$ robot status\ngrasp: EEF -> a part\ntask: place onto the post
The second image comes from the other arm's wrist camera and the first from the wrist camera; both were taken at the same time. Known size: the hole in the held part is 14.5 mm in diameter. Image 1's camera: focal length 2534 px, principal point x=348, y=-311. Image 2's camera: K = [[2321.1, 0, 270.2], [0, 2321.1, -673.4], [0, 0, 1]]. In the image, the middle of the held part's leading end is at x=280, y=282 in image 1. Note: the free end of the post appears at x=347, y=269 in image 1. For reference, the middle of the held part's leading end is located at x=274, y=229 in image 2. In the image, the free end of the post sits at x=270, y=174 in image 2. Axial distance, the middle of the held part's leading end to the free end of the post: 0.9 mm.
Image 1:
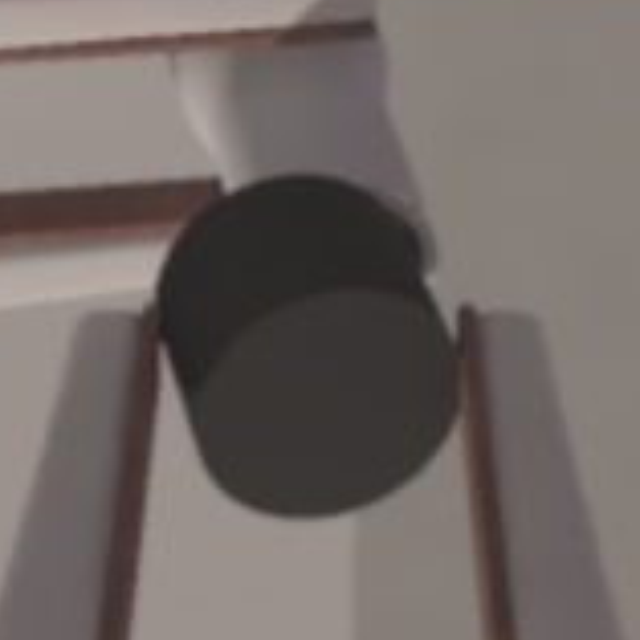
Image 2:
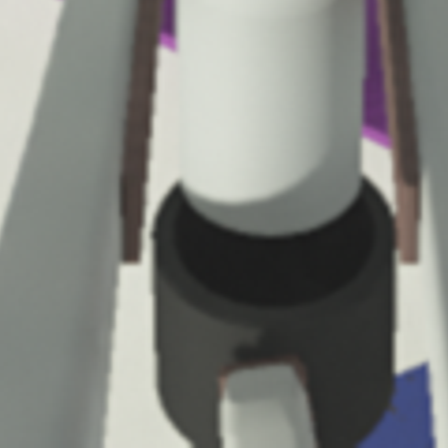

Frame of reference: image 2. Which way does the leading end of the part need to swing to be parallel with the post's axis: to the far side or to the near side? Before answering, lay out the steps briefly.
Leading end at x=274, y=229
10 mm back along its center line: x=274, y=335
If it were straight, that would be at x=274, y=342
The difference has a component of 6.6 px to the far side
At about 10.04 px/mm, that's 6.6 / 10.04 = 0.7 mm
Its rear end leans asin(0.7 / 10) = 4° that way, so its leading end points to the near side
Final answer: Far side

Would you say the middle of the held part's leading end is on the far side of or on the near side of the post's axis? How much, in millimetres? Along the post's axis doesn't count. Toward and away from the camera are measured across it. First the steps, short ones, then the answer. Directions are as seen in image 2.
Image 2: leading end at x=274, y=229, post at x=270, y=174
Image 1: leading end at x=280, y=282, post at x=347, y=269
Let g be the gap along the axis, d the offset away from image 2's camera, and s the offset to the right in image 2
s ≈ 0.2 mm
In image 2 it looks 3.7 mm out along the axis: 0.78 g - 0.63 d = 3.7
In image 1 it looks -4.6 mm across the axis (right is positive): 0.96 d + 0.26 s = -4.6
Solving: g = 0.8 mm, d = -4.8 mm
Final answer: Near side, 4.8 mm

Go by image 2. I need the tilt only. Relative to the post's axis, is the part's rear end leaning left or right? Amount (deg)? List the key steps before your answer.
Leading end at x=274, y=229
10 mm back along its center line: x=274, y=335
If it were straight, that would be at x=274, y=342
The difference has a component of 0.7 px right
At about 13.67 px/mm, that's 0.7 / 13.67 = 0.1 mm
Its rear end leans asin(0.1 / 10) = 1° that way, so its leading end points left
Final answer: Right, 1°
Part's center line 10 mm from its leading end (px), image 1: x=317, y=372
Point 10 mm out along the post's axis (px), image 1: x=377, y=360
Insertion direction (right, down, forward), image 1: [-0.20, -0.39, 0.90]
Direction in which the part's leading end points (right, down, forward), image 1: [-0.26, -0.38, 0.89]
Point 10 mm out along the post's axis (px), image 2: x=270, y=285
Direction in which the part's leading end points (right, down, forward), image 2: [-0.01, -0.92, -0.38]
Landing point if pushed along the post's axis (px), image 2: x=274, y=219
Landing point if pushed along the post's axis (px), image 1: x=278, y=274
